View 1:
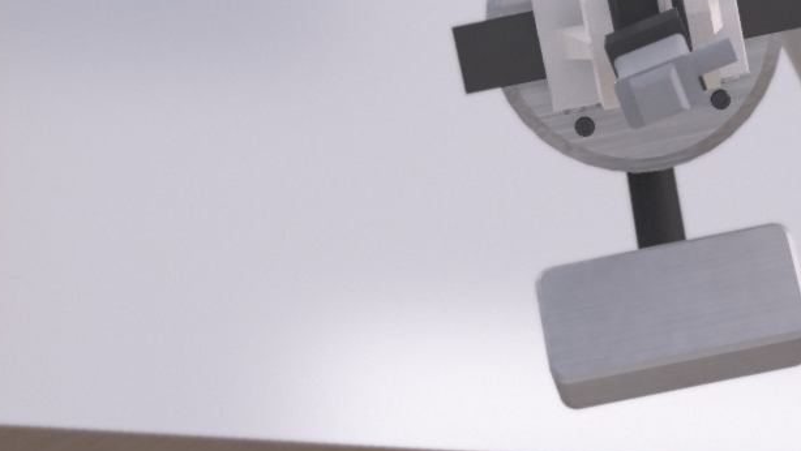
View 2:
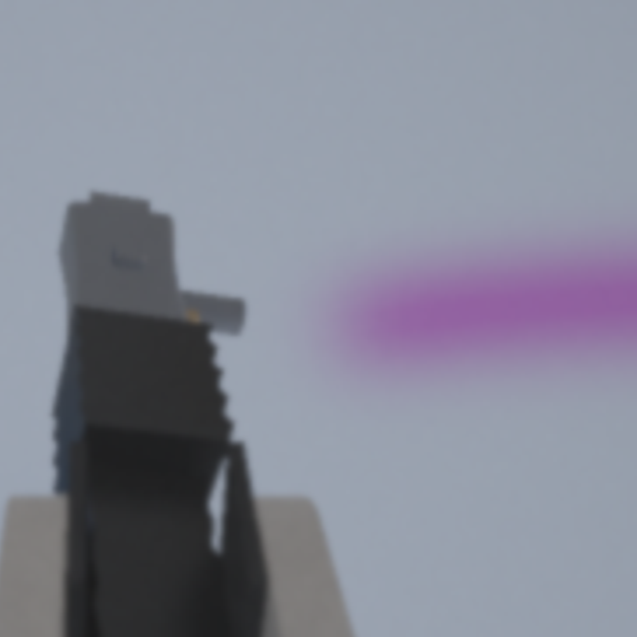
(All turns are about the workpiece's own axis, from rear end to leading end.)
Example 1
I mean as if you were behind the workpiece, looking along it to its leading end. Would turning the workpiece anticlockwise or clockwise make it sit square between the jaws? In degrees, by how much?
Anticlockwise, 11°

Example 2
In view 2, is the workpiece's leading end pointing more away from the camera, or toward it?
Away
